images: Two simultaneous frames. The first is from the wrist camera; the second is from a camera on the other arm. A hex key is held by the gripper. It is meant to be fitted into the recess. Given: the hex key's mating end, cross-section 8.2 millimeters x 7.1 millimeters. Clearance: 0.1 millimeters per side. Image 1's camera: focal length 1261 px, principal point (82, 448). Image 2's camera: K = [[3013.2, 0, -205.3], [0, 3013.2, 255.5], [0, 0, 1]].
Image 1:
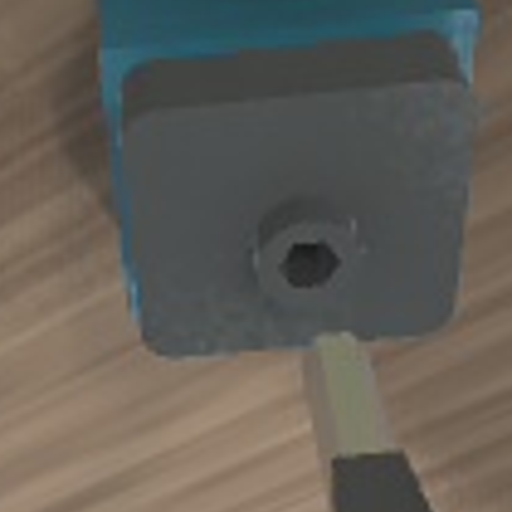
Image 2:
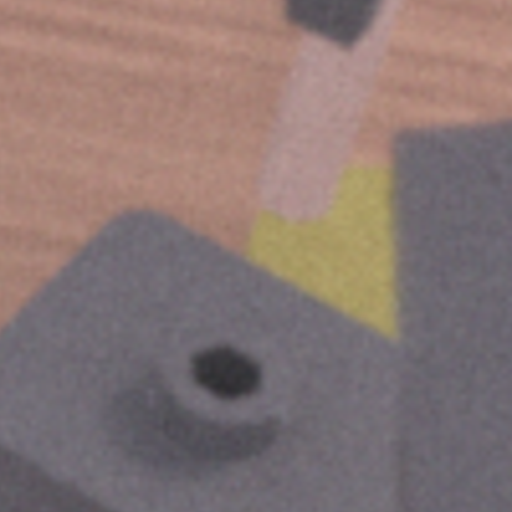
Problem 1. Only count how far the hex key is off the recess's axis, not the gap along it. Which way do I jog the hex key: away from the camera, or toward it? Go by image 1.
away

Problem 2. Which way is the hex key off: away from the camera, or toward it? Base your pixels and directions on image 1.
toward

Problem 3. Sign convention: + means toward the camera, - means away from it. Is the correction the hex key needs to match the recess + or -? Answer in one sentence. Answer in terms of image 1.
The correction is -.
